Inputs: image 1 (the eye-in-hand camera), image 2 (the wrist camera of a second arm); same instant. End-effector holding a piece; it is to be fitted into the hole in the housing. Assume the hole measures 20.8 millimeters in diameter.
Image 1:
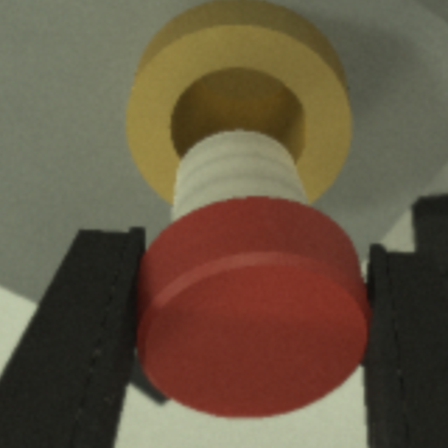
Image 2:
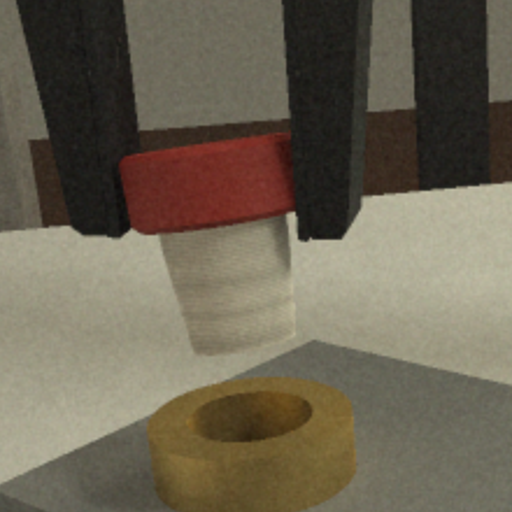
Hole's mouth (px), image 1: (239, 130)
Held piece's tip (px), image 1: (236, 179)
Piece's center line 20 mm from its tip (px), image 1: (248, 276)
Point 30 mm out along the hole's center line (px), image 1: (232, 240)
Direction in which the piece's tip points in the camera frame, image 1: [-0.12, -0.63, 0.77]
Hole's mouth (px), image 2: (250, 415)
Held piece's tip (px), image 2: (244, 341)
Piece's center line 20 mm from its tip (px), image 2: (222, 221)
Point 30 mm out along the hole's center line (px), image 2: (232, 242)
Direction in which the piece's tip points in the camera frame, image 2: [0.14, 0.96, 0.23]
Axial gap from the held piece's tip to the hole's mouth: 13 mm
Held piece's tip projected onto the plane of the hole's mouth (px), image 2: (251, 412)
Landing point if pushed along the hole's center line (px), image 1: (239, 137)
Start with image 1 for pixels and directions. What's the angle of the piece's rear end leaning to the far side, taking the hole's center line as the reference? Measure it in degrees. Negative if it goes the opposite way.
7
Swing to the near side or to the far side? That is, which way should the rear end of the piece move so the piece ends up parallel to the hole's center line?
Near side
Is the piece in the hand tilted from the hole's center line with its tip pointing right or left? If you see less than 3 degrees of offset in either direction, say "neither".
Left
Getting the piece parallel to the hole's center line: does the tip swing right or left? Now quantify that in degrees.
Right, 7 degrees
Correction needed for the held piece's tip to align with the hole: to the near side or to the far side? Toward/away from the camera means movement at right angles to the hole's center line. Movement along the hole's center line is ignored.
Near side
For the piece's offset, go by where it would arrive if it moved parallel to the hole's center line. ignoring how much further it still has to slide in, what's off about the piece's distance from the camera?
it's too far
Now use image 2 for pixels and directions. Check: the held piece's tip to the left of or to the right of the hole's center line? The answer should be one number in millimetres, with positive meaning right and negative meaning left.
0
